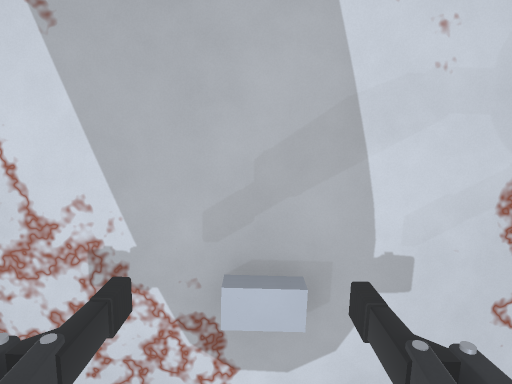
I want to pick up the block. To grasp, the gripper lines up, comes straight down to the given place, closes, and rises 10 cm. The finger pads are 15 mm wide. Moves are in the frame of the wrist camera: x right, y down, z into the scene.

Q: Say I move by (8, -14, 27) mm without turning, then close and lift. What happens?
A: The fingers miss it, and close on air.

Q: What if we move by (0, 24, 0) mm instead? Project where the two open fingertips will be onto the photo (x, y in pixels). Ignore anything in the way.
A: (132, 346) and (349, 350)

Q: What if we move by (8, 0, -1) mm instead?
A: (149, 295) and (367, 299)

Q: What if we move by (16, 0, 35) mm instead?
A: (184, 274) and (360, 278)
